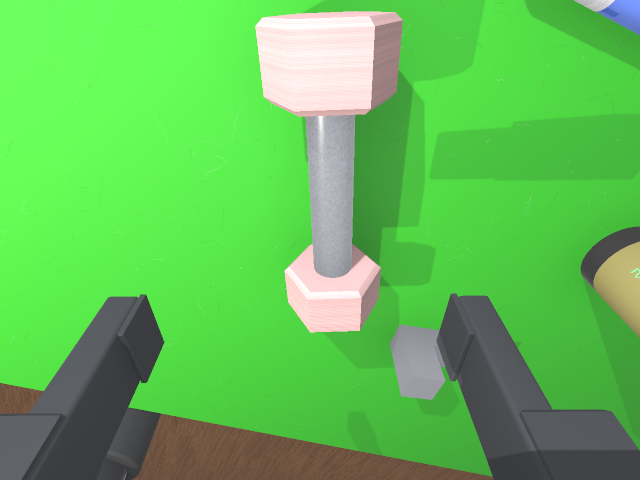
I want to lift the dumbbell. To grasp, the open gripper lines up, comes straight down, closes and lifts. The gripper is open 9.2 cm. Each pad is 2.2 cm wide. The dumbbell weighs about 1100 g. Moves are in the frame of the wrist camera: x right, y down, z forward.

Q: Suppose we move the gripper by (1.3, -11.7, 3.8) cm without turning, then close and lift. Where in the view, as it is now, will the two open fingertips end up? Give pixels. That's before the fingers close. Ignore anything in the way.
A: (228, 26) and (442, 28)

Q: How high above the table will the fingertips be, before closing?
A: 2.4 cm

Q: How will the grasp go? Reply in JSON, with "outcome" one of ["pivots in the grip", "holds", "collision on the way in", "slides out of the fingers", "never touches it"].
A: {"outcome": "pivots in the grip"}
